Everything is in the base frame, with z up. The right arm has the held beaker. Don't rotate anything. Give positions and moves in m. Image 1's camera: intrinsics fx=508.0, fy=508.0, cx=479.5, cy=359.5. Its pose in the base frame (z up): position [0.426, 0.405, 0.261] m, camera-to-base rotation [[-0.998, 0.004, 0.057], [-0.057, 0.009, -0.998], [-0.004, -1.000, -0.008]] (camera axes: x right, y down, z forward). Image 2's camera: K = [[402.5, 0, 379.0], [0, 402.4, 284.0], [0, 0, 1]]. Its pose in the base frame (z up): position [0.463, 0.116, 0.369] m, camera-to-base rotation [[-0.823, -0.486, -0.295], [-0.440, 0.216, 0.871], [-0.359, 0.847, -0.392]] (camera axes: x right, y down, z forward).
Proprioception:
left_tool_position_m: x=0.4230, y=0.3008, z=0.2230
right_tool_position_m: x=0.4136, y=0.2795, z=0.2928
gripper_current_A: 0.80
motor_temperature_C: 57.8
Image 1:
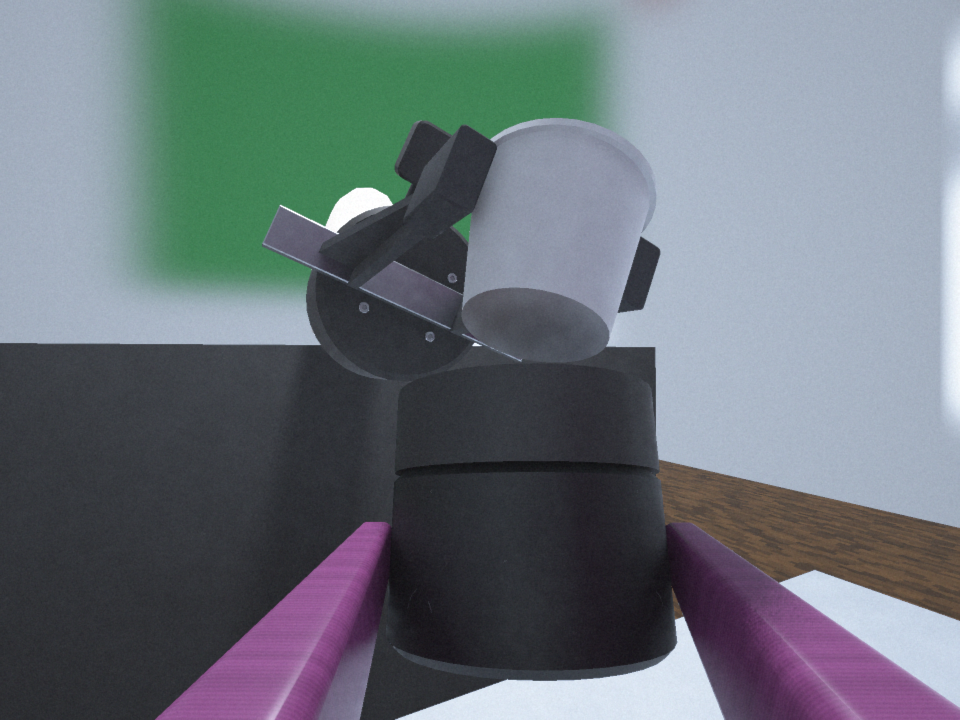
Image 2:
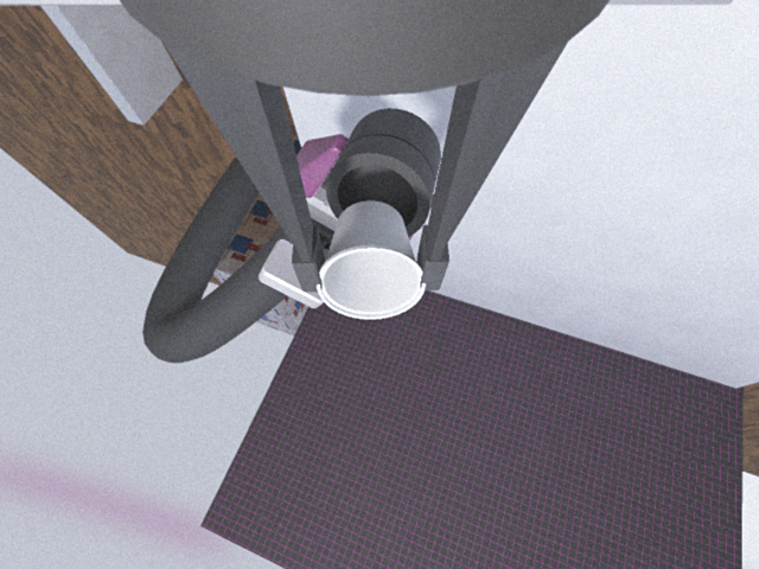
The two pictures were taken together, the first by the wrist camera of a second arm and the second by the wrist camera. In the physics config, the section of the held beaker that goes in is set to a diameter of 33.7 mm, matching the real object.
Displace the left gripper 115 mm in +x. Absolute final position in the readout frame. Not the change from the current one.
x=0.5380, y=0.3008, z=0.2230
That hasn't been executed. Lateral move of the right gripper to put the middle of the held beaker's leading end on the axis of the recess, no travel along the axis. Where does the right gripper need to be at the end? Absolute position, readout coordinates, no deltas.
x=0.4164, y=0.2754, z=0.2915
